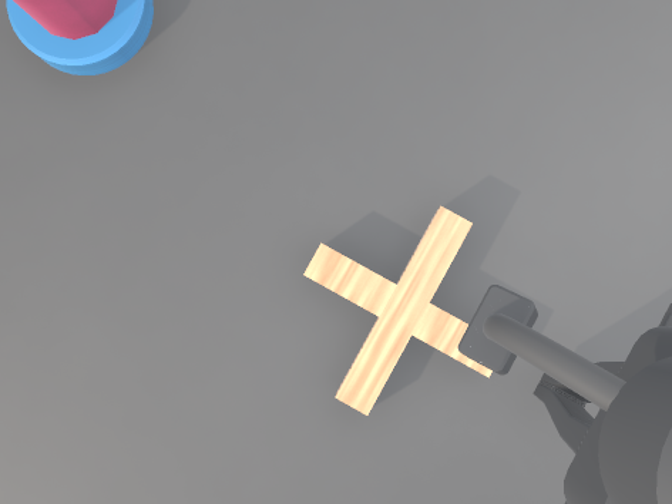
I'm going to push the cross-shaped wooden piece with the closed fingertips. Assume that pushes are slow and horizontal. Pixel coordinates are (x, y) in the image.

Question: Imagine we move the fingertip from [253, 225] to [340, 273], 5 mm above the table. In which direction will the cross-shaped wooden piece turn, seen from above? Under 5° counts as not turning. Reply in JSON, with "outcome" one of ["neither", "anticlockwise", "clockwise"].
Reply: {"outcome": "neither"}
